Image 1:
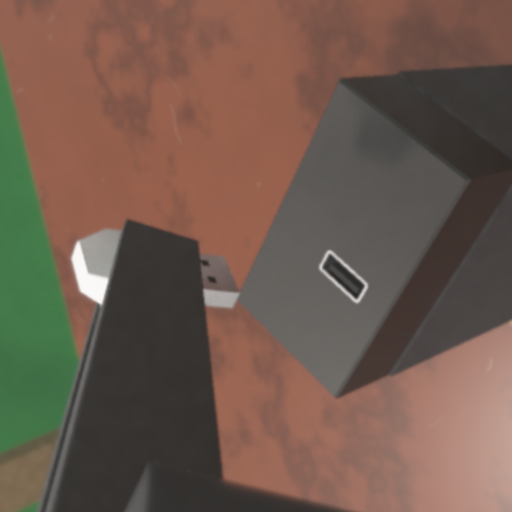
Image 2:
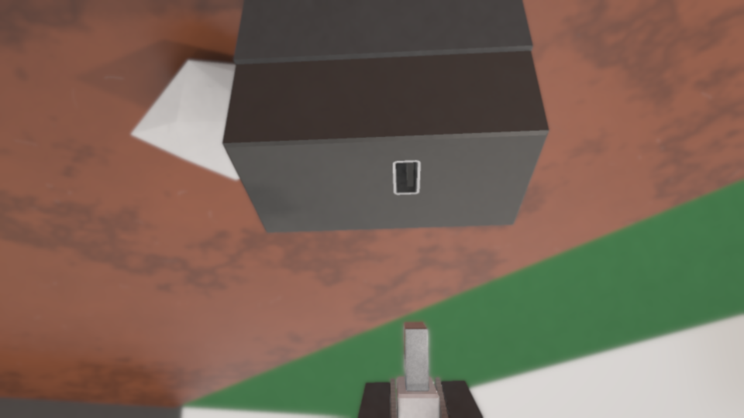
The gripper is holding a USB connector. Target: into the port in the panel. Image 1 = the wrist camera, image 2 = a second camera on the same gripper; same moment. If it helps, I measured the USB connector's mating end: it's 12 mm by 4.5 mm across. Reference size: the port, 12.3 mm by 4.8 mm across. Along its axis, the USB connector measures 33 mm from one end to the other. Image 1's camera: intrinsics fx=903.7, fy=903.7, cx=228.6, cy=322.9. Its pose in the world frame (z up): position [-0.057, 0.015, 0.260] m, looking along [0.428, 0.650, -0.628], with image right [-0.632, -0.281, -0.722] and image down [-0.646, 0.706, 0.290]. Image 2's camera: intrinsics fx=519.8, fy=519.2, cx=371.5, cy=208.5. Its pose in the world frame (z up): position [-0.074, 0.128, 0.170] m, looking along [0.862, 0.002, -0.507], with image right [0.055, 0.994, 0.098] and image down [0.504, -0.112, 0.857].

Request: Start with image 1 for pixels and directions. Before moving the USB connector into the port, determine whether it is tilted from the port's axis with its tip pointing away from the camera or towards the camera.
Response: Towards
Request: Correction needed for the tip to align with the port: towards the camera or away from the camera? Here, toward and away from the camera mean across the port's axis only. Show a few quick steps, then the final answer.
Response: Image 1: tip at (228, 281), port at (343, 276)
Image 2: tip at (414, 324), port at (406, 178)
Let g be the gap along the axis, d the offset away from image 1's camera, and s the offset downward in image 1
s ≈ -6.1 mm
In image 1 it looks 23.5 mm out along the axis: 0.63 g + 0.78 d + 0.02 s = 23.5
In image 2 it looks 0.2 mm across the axis (right is positive): 0.77 d + 0.64 s = 0.2
Solving: g = 30.9 mm, d = 5.3 mm
Final answer: Towards
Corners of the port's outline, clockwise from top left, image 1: (329, 252), (366, 285), (357, 301), (321, 267)
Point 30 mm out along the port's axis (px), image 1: (256, 303)
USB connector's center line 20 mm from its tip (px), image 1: (141, 272)
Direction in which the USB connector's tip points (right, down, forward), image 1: [0.88, 0.07, 0.46]
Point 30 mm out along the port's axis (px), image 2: (412, 307)
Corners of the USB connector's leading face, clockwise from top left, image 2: (403, 321), (423, 321), (428, 328), (404, 328)
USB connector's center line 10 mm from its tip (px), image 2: (415, 374)
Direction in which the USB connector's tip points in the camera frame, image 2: [-0.01, -0.99, 0.11]
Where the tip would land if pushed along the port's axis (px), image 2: (408, 197)
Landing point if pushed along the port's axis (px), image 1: (319, 256)
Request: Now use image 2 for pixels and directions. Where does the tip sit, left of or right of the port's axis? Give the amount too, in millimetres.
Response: 0.2 mm right
